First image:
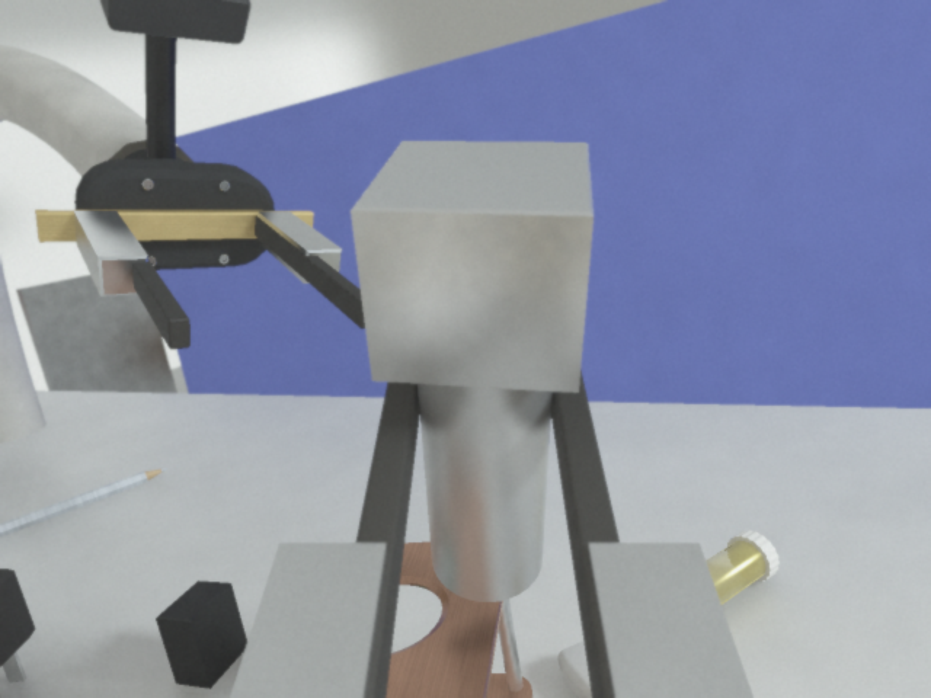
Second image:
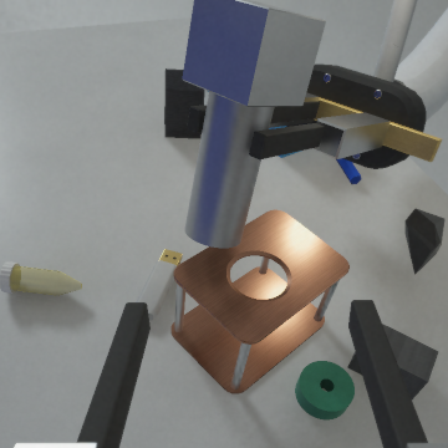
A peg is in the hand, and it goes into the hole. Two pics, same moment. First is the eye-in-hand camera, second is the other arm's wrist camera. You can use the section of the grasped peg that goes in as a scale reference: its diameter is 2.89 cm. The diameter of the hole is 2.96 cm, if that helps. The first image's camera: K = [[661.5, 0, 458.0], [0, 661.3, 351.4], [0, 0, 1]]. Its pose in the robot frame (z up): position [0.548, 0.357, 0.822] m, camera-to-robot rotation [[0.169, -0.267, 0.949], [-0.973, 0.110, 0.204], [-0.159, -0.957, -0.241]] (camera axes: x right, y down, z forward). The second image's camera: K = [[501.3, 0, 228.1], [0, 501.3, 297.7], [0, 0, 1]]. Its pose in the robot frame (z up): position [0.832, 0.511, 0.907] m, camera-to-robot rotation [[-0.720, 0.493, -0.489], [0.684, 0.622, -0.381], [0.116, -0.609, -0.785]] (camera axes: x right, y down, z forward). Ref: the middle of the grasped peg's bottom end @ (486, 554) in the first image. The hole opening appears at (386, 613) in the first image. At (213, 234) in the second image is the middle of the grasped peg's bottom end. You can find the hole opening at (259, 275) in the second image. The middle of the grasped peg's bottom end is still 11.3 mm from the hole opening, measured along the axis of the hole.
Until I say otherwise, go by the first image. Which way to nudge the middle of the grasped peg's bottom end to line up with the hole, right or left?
Left
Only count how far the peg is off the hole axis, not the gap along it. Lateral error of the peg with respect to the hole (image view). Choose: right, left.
Right
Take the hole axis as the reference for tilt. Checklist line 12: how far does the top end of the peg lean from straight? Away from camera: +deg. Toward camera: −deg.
-20°
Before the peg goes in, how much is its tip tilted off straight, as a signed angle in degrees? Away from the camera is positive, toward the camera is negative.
+20°
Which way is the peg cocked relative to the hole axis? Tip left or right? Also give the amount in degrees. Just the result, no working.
4° left
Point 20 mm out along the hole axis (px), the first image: (371, 546)
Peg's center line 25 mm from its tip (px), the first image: (486, 484)
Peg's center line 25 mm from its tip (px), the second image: (223, 187)
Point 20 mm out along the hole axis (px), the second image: (266, 247)
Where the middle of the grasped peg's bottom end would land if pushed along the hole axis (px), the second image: (211, 249)
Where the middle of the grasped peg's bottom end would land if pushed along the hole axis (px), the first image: (493, 592)
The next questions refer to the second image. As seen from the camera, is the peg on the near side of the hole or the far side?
far
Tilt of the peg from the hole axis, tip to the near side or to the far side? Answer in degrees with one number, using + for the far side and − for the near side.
-20
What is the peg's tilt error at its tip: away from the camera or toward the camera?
The tip is off by 20° toward the camera.
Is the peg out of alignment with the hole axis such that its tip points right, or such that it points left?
Left
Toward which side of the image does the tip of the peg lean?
Left
